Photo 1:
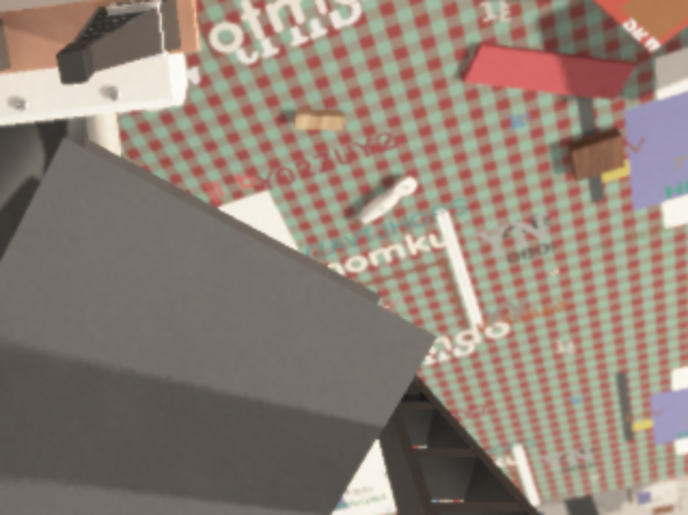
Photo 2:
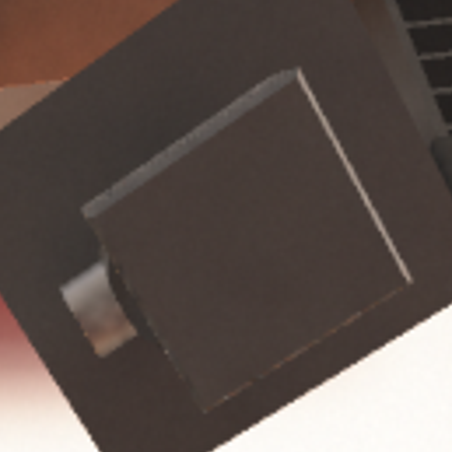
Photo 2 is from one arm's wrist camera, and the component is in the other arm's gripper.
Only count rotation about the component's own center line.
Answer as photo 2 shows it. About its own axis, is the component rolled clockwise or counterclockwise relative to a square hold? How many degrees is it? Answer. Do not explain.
counterclockwise, 28°
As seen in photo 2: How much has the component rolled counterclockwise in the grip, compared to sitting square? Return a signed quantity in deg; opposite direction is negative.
28
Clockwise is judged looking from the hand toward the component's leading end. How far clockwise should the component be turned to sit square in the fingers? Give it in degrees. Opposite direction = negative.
-28
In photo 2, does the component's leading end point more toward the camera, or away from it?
toward
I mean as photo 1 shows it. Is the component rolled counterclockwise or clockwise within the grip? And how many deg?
clockwise, 28°
